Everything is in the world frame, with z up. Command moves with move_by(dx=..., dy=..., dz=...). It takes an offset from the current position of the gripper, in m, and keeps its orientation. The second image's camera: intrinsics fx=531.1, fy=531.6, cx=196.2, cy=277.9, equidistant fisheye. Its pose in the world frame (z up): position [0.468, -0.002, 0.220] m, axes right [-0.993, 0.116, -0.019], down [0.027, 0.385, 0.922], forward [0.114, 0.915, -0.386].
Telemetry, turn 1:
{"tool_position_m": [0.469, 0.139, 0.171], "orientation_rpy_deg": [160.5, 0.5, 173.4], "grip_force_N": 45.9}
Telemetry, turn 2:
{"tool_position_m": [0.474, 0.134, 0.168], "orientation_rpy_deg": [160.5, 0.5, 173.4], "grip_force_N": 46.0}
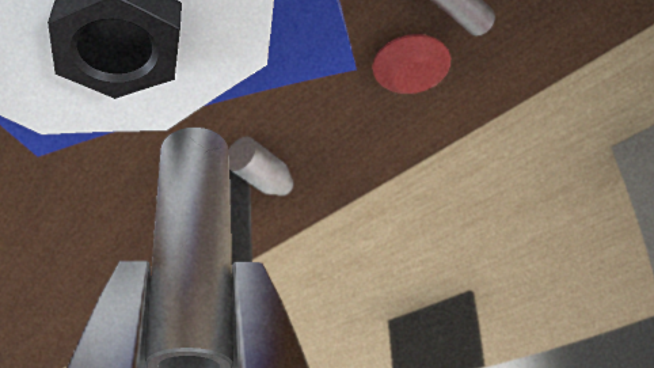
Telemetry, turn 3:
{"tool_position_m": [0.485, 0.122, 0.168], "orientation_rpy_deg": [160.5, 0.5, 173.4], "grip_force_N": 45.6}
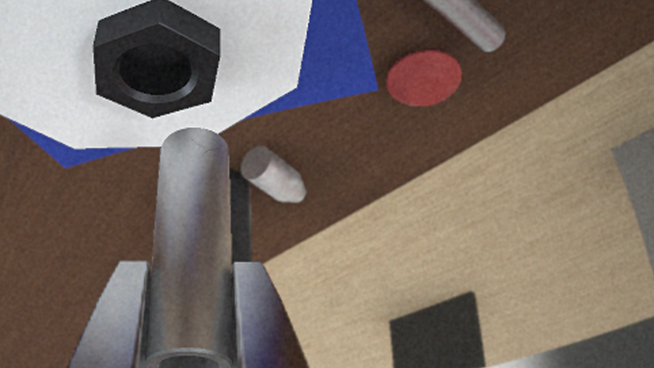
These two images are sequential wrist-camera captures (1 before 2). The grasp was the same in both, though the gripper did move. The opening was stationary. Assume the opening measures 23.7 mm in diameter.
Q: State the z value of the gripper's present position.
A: 0.168
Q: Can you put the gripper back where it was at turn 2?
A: move_by(dx=-0.011, dy=0.012, dz=0.000)
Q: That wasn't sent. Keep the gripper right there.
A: move_by(dx=0.000, dy=0.000, dz=0.000)
